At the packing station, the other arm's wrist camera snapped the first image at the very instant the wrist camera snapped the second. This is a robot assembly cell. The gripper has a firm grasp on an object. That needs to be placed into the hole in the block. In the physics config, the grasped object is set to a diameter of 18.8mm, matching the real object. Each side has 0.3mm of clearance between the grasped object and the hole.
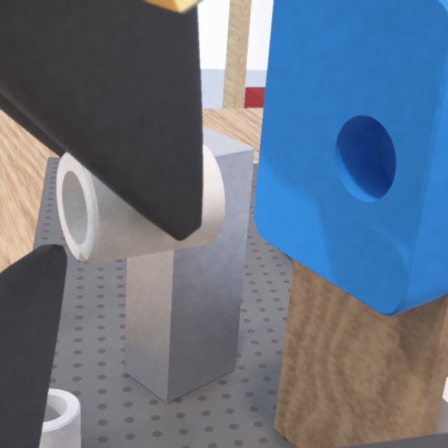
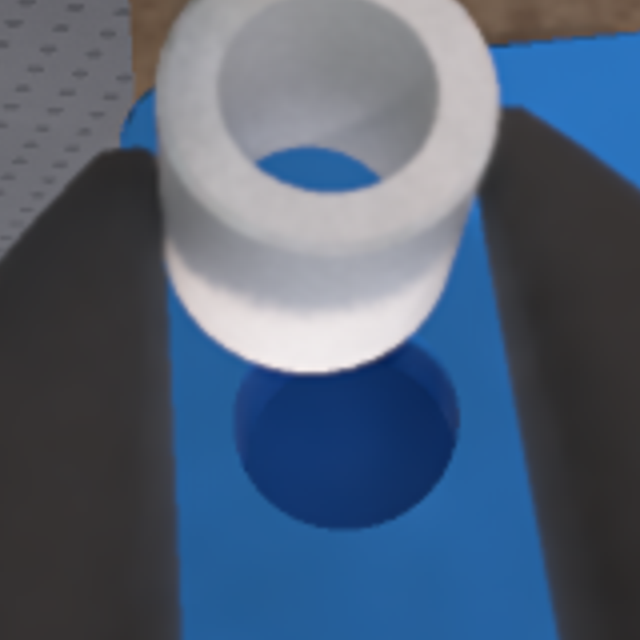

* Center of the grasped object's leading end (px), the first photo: (199, 193)
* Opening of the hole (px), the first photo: (364, 158)
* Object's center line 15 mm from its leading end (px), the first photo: (118, 202)
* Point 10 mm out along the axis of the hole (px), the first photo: (331, 164)
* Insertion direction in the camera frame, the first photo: [0.71, -0.18, 0.68]
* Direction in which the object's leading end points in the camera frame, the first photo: [0.77, -0.14, 0.62]
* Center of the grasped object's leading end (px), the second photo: (309, 232)
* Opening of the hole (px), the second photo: (346, 417)
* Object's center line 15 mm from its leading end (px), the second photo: (322, 142)
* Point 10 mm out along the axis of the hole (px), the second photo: (342, 385)
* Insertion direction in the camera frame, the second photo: [-0.03, 0.38, 0.92]
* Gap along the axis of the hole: 43 mm
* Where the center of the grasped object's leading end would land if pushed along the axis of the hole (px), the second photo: (333, 407)
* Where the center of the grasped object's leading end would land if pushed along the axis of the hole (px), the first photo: (366, 164)

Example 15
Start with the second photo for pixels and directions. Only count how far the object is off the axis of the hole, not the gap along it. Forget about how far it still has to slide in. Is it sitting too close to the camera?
No

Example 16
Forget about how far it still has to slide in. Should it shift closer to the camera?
Yes

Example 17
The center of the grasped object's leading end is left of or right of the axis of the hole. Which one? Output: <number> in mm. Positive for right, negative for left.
-1

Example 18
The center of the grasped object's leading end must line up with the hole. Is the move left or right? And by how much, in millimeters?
1 mm right

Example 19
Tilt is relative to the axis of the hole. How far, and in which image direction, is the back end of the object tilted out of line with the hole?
5° to the right

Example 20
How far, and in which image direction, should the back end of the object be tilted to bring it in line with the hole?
5° to the left

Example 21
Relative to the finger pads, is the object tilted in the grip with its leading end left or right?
Left
